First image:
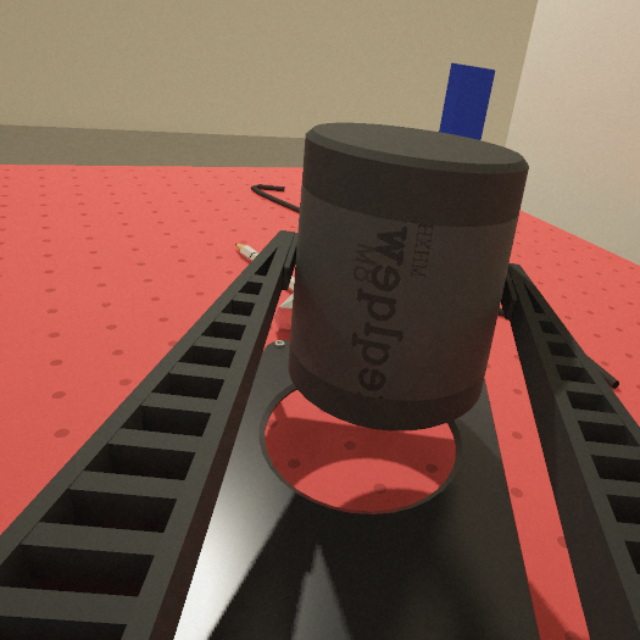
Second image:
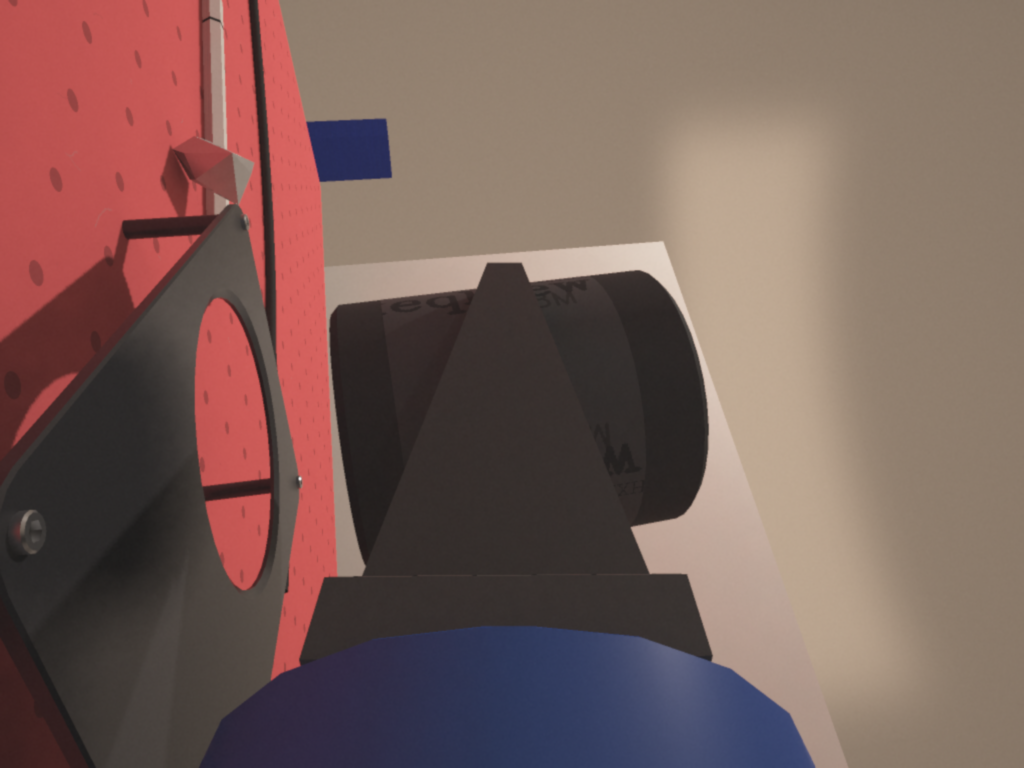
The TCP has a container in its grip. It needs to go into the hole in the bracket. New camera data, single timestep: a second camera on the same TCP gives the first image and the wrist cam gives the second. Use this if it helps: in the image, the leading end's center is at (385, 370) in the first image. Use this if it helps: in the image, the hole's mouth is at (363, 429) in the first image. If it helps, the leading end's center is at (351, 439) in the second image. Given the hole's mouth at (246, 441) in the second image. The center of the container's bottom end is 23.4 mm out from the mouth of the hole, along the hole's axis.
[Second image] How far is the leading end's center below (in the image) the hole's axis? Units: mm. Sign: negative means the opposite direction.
2.4

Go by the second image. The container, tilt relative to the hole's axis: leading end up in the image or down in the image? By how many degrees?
2 degrees down

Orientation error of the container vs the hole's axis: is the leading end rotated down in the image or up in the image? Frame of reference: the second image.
down

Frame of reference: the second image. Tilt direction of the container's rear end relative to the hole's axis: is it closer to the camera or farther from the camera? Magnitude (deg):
1 degree farther

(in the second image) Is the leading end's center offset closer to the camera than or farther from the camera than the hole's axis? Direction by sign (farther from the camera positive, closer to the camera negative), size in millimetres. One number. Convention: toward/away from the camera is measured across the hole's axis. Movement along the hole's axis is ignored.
4.8

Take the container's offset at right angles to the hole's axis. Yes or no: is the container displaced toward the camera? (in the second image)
No
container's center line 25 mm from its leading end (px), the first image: (395, 305)
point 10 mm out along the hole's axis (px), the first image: (366, 406)
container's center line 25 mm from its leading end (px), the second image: (451, 424)
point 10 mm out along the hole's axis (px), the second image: (290, 436)
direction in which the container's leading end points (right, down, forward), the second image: [-0.98, 0.14, -0.17]
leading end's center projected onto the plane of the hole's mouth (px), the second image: (252, 450)
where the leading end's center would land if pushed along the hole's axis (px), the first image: (376, 425)
